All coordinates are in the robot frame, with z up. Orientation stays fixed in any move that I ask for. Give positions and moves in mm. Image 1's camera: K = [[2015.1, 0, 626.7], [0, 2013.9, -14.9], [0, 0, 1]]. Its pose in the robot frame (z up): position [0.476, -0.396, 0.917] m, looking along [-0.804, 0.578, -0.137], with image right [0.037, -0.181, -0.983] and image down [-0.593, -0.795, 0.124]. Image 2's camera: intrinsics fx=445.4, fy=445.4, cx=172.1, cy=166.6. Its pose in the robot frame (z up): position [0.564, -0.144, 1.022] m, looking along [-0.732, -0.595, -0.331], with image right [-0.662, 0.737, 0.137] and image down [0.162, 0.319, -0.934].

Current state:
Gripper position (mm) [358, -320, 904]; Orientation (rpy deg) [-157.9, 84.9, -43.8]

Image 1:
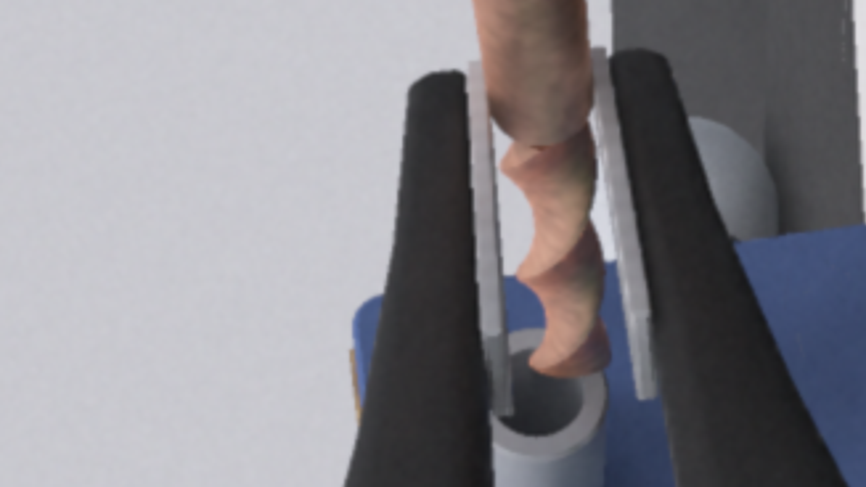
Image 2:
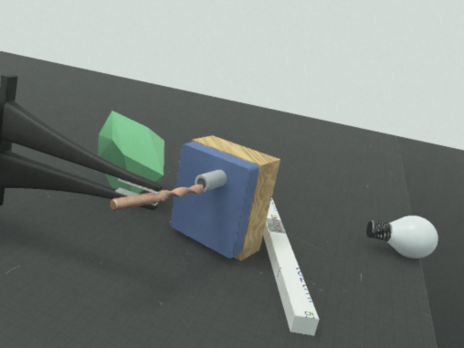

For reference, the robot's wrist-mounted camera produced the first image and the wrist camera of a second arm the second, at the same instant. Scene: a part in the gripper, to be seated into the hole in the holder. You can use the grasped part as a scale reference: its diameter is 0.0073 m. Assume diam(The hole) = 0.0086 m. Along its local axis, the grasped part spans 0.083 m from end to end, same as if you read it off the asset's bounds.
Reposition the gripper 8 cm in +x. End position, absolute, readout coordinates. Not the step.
[438, -320, 904]

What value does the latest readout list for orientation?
[-157.9, 84.9, -43.8]
